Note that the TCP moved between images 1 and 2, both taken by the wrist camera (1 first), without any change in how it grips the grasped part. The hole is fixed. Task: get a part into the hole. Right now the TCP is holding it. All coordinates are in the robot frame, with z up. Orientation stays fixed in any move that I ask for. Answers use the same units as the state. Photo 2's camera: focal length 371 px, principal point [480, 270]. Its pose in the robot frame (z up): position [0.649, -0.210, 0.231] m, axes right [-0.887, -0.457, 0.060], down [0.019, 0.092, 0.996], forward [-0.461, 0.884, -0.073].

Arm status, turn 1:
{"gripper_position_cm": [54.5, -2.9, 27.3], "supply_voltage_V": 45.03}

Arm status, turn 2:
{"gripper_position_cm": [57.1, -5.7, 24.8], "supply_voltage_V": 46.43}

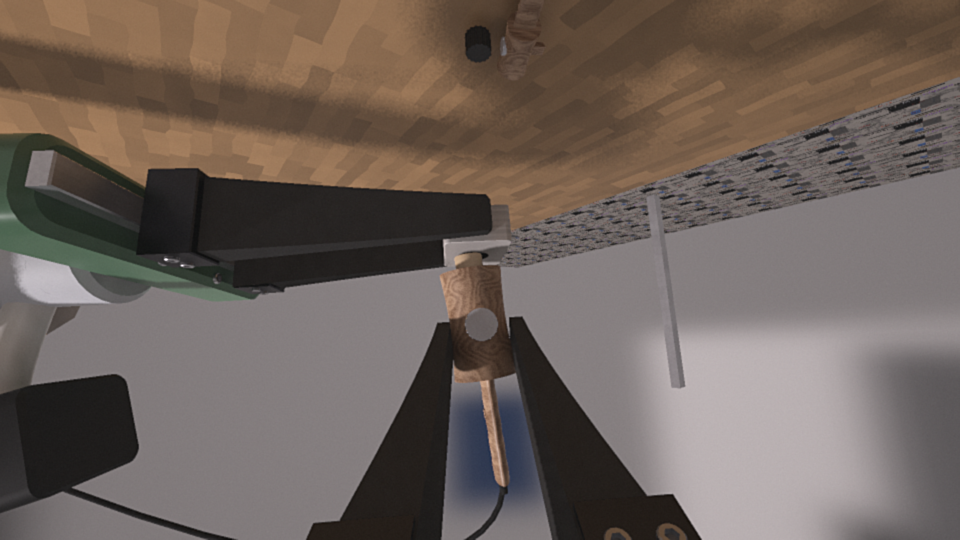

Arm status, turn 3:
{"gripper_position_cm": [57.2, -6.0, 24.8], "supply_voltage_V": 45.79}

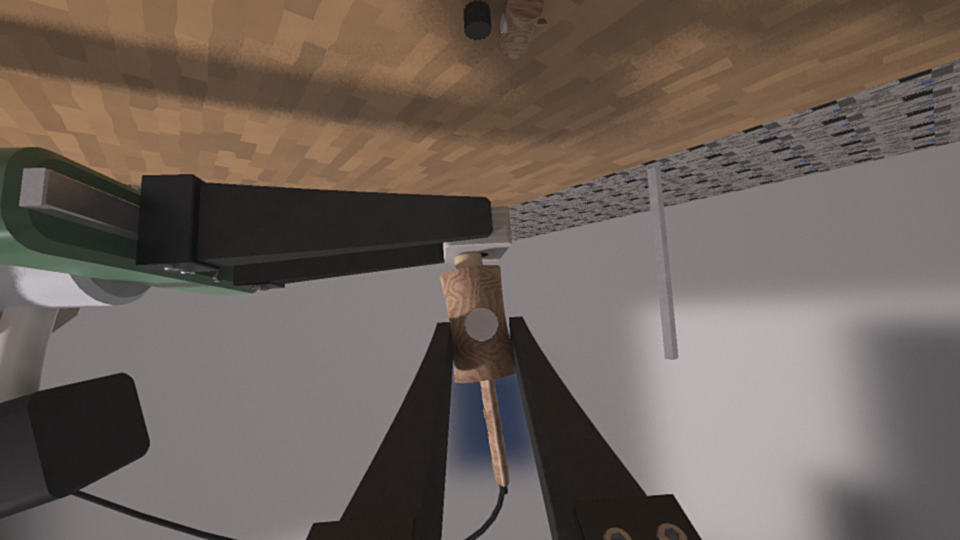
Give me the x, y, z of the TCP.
[57.2, -6.0, 24.8]
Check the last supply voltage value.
45.79 V
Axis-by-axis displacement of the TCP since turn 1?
[2.7, -3.1, -2.5]
